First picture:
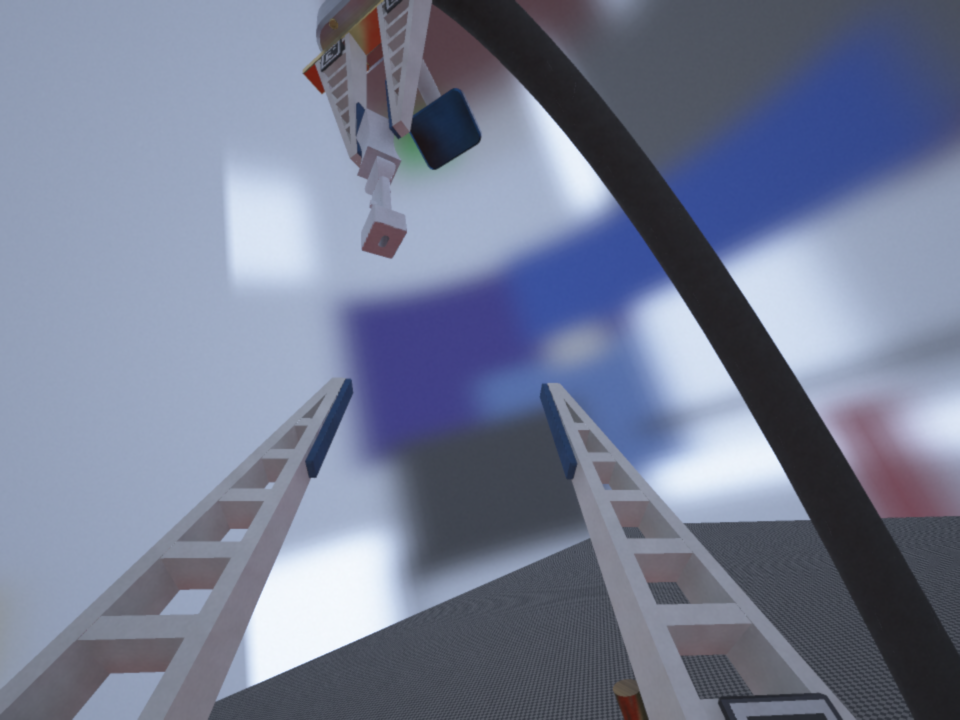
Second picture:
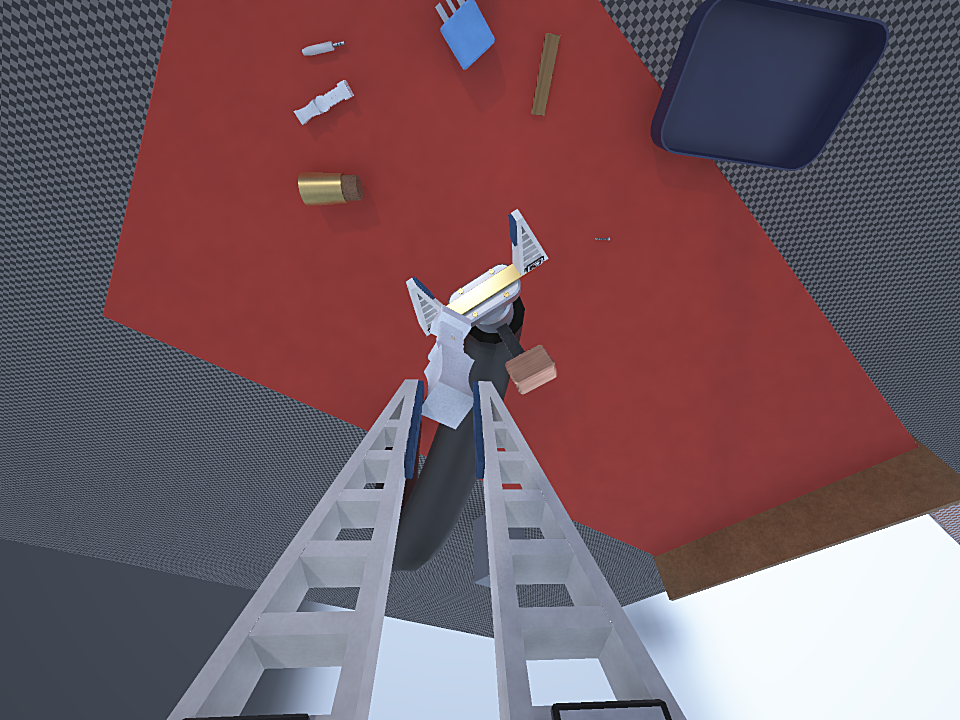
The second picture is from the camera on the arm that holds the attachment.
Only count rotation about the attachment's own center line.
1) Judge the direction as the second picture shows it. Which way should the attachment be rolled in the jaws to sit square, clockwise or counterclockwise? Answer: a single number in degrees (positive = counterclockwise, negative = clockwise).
+28.2
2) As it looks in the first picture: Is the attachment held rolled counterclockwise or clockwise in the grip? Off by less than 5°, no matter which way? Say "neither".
Counterclockwise
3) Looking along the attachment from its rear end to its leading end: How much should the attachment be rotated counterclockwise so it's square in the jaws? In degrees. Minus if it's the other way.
+28.2
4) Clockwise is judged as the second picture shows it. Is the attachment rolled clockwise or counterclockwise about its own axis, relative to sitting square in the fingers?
Clockwise
